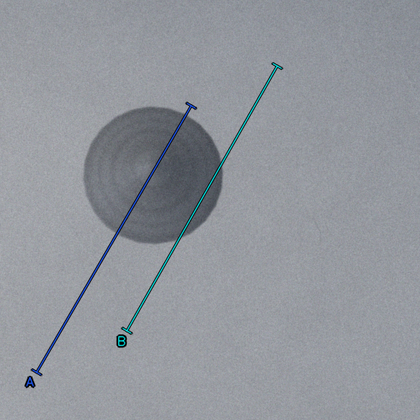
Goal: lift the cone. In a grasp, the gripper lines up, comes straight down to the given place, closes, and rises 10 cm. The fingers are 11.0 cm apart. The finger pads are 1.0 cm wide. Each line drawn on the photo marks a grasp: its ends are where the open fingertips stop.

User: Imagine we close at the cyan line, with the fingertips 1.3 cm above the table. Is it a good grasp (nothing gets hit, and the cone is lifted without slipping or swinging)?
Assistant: No.
